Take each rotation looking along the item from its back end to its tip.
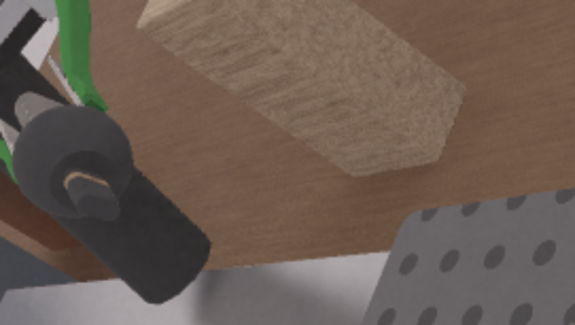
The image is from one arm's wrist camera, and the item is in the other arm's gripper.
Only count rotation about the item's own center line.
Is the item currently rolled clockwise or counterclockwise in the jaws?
clockwise
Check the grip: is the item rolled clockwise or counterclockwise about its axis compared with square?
clockwise
